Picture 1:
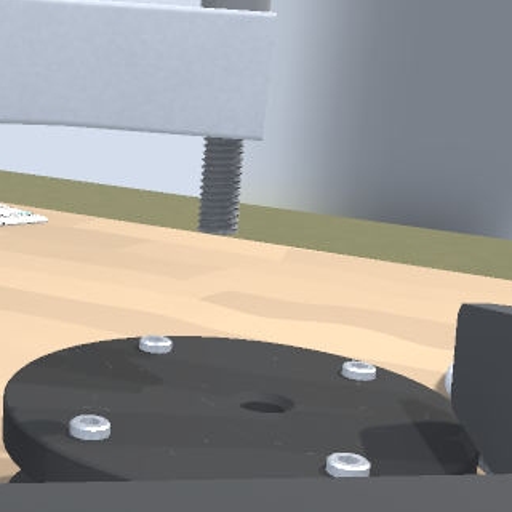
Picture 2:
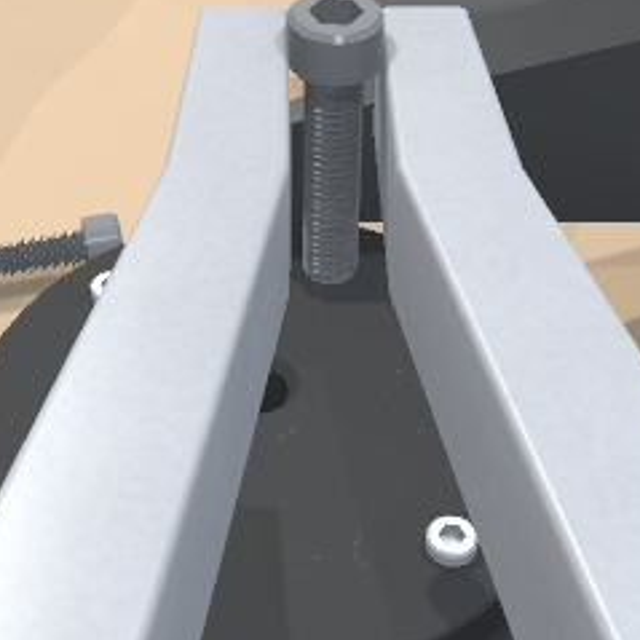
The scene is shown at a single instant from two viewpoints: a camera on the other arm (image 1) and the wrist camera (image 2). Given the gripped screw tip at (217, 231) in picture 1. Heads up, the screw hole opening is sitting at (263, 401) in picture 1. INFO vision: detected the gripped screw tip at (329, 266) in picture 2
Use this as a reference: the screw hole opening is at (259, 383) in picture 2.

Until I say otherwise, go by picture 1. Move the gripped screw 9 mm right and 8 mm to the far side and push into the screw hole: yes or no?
Yes. It's already straight, so go ahead.
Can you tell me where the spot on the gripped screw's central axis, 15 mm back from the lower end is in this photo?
(226, 122)
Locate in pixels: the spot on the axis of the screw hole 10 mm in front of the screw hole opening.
(270, 340)
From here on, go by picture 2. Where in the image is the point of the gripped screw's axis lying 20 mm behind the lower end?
(333, 116)
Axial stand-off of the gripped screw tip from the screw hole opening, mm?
27 mm
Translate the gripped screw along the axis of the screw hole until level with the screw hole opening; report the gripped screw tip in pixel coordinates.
(325, 441)
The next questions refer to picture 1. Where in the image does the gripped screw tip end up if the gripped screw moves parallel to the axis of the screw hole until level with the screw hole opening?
(200, 412)
